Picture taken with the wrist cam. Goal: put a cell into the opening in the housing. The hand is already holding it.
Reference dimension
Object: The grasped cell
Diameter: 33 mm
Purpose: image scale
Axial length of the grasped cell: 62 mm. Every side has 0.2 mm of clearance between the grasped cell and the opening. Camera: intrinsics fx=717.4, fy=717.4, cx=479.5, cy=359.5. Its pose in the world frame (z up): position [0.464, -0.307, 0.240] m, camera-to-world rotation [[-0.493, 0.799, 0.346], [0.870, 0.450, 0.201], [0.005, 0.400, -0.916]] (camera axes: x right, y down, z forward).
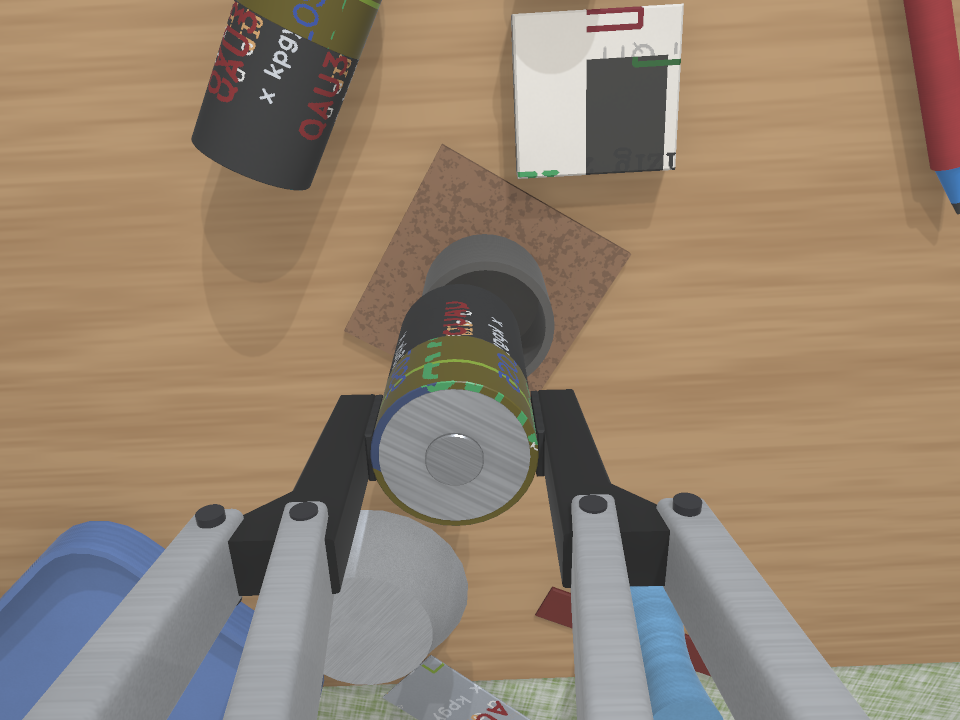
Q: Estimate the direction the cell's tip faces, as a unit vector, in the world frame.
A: [0.00, 0.00, -1.00]

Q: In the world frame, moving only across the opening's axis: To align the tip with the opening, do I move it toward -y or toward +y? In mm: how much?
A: 5.1 mm +y

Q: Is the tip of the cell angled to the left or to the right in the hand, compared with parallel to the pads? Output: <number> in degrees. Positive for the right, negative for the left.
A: 0

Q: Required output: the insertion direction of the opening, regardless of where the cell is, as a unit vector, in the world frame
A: [0.00, 0.00, -1.00]

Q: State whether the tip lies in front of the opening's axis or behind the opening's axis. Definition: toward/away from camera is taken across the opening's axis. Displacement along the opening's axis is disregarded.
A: Behind

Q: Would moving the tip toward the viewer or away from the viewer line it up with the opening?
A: Toward

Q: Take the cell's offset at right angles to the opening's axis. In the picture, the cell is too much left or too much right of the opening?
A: Too much left

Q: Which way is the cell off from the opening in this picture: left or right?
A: left
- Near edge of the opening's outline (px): (486, 270)
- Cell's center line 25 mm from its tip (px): (458, 379)
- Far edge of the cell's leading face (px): (459, 395)
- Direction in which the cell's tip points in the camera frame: [-0.01, -0.40, 0.92]
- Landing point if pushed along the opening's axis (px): (460, 335)
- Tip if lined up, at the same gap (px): (485, 334)
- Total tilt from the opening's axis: 0°
